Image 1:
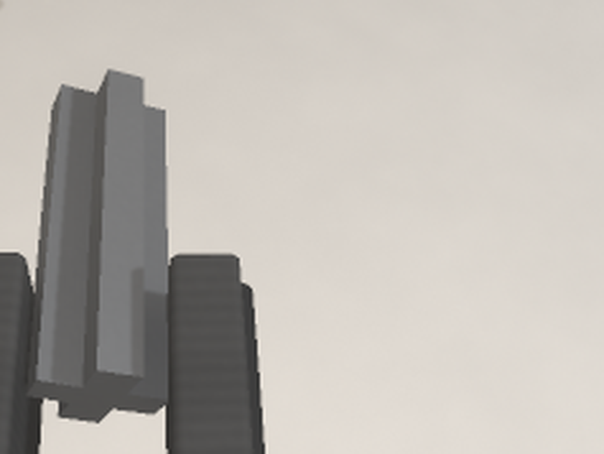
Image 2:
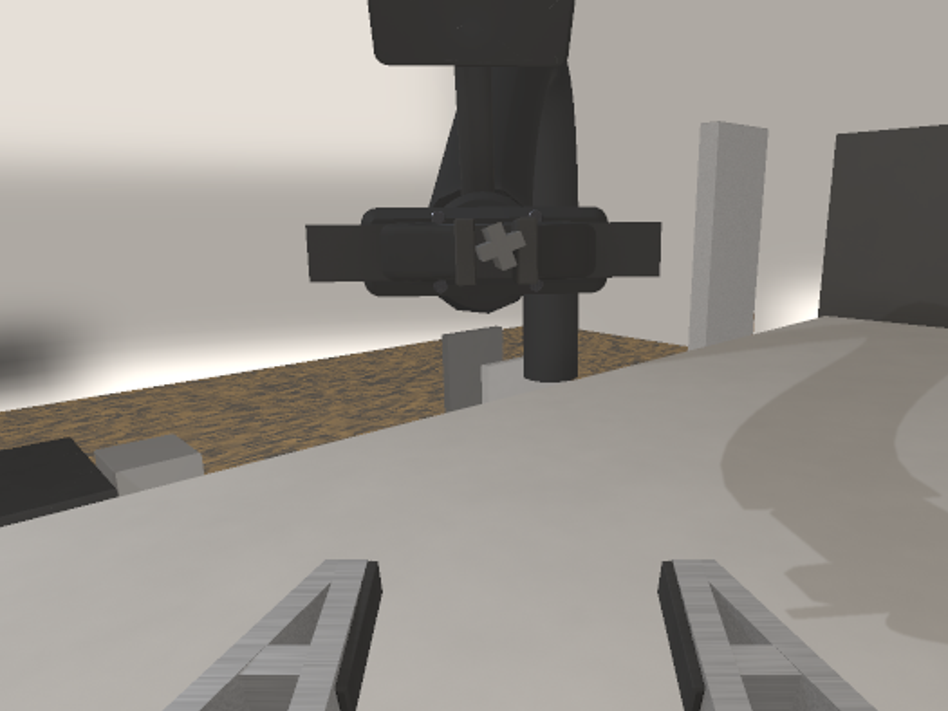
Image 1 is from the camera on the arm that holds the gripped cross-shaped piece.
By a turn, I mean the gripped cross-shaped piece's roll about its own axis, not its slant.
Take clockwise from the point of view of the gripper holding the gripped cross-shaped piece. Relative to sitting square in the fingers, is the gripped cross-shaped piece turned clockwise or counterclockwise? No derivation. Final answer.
clockwise
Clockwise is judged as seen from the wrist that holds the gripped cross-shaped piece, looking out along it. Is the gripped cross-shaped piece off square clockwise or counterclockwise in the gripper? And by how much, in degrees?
clockwise, 20 deg
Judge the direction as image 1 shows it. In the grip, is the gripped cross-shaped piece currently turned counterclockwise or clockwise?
clockwise
